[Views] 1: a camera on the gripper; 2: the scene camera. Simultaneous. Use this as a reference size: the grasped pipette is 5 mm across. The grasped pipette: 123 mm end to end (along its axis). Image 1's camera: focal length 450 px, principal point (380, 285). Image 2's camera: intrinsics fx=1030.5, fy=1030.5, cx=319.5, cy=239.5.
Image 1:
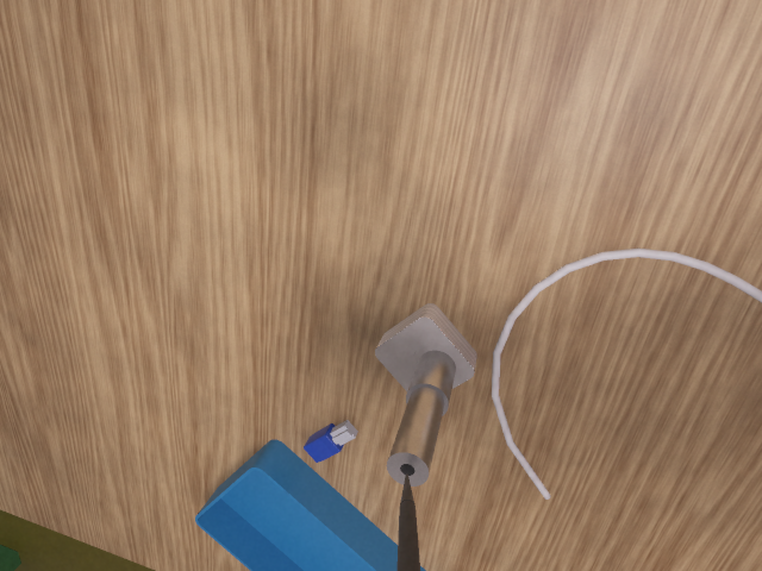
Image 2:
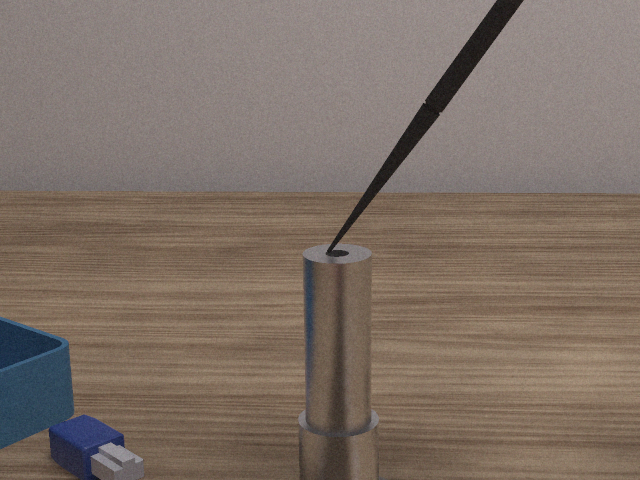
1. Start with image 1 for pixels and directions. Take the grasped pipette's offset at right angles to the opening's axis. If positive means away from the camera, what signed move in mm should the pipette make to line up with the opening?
-2.3 mm
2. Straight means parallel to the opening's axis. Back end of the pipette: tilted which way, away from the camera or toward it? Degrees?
Toward the camera, 35°
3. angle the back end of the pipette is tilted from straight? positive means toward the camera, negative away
+35°
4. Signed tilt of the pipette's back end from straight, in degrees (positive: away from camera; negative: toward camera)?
-35°
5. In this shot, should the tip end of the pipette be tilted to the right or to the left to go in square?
It should be tilted to the right.
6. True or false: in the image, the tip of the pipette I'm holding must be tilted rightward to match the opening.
True
